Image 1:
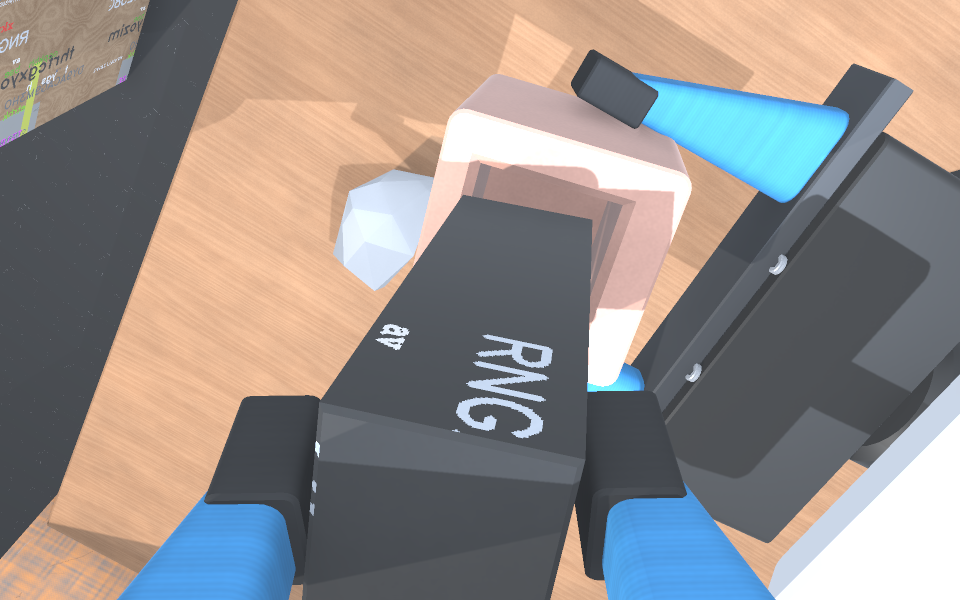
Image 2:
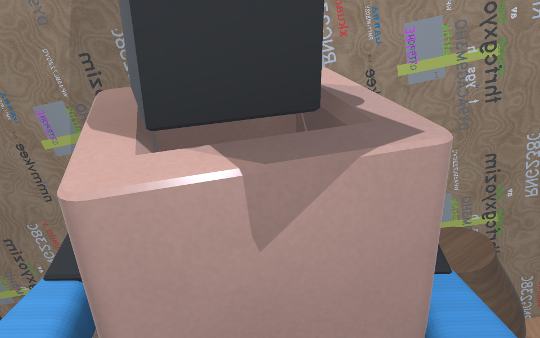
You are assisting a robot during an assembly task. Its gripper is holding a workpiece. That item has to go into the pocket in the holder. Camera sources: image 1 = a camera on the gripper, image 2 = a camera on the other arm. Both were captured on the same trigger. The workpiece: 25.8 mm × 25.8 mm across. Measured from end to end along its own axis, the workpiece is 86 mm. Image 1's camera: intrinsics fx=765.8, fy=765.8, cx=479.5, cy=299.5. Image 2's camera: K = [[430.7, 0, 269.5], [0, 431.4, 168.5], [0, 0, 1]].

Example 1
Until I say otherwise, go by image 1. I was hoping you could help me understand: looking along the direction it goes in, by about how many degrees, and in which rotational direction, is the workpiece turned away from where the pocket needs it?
6° counterclockwise

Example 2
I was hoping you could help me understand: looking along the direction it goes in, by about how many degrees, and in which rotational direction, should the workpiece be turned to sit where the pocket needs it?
6° clockwise

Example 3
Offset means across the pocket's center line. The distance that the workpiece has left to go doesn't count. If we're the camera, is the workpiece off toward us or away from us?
away from us

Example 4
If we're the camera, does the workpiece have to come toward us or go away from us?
toward us

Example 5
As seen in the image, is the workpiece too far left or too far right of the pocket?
Too far left

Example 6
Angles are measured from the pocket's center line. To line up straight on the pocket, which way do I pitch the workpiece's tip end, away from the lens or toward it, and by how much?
Toward the lens, 2°

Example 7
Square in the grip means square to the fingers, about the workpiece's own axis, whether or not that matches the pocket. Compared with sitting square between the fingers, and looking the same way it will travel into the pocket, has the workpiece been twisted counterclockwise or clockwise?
clockwise
